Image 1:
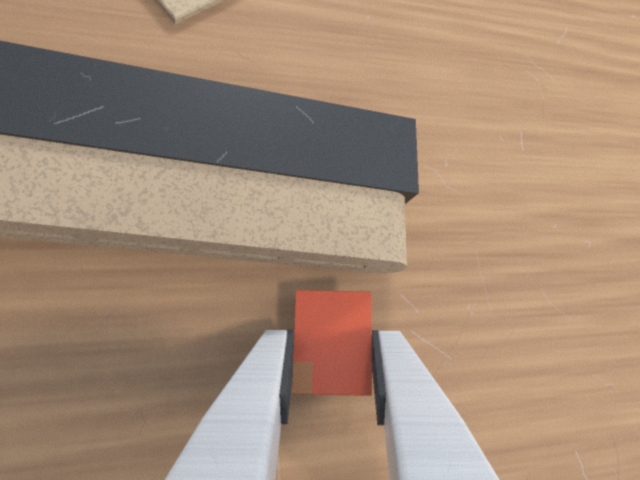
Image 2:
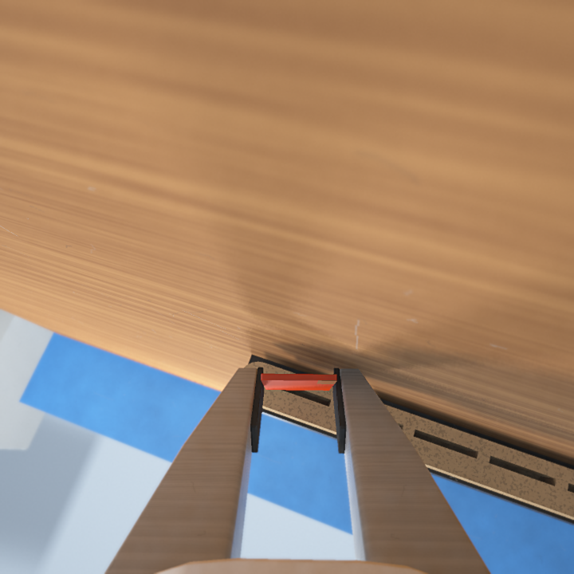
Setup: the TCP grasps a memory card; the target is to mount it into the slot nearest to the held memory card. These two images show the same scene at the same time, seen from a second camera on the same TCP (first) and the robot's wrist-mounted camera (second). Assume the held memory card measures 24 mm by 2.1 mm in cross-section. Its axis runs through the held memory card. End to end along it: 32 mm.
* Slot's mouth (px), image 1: (330, 263)
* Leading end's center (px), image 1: (333, 291)
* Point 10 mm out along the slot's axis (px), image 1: (329, 293)
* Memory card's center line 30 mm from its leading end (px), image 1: (331, 388)
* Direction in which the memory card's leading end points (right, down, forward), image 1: [0.03, -0.95, 0.31]
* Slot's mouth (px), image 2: (300, 392)
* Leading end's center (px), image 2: (297, 387)
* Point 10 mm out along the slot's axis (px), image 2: (300, 390)
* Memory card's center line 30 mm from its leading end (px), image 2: (298, 377)
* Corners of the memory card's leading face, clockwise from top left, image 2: (266, 384), (329, 384), (329, 390), (266, 389)
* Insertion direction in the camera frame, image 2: [0.02, 0.31, 0.95]
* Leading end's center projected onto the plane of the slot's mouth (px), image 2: (297, 389)
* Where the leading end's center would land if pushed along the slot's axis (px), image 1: (334, 264)

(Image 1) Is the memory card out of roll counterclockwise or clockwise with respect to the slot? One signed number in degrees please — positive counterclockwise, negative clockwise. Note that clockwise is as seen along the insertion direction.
19

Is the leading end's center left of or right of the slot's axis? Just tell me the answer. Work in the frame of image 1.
Right

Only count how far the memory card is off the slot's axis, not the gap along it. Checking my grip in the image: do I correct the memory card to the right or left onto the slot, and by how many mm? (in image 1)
Left, 1.2 mm

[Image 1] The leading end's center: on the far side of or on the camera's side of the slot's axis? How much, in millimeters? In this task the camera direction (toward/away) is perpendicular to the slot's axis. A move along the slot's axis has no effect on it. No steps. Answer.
Far side, 1.2 mm
